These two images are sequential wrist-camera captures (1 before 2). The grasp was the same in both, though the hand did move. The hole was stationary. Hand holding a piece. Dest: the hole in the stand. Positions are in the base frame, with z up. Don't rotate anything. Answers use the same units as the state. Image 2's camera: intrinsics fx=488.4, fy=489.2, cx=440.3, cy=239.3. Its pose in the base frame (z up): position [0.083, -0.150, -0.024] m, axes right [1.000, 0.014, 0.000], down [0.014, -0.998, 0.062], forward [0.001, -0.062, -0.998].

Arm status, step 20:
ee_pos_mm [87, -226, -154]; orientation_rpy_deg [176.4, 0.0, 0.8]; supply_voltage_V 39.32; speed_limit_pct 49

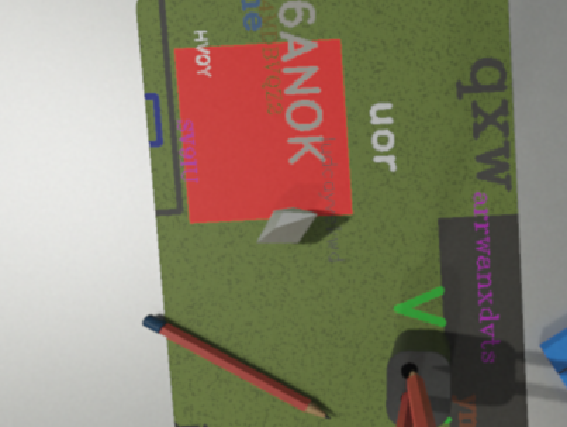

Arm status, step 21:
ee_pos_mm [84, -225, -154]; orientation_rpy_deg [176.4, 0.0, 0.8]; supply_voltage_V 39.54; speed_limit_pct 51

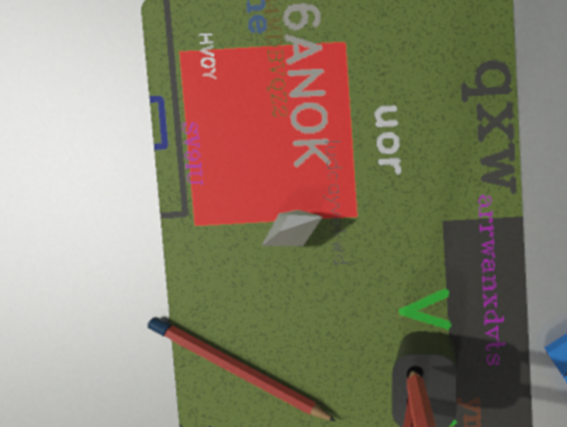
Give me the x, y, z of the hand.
[84, -225, -154]
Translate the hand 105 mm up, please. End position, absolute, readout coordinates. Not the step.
[84, -225, -49]
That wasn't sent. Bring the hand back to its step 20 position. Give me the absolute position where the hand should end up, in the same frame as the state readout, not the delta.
[87, -226, -154]
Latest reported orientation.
[176.4, 0.0, 0.8]
